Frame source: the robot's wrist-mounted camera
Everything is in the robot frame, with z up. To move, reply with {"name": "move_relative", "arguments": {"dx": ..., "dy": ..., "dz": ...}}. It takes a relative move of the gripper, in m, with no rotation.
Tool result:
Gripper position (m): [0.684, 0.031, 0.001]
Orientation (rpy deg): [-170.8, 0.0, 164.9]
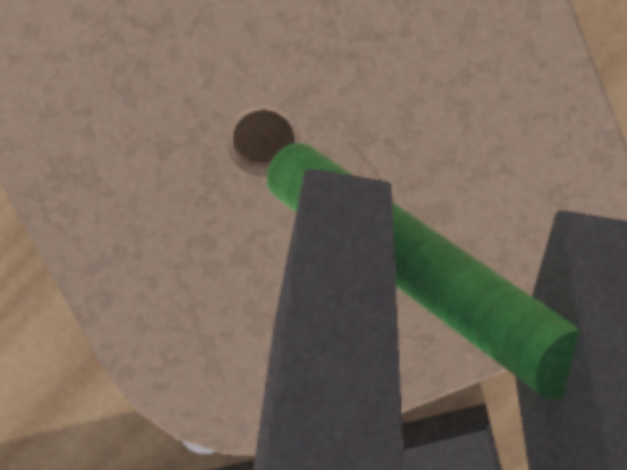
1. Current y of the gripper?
0.031
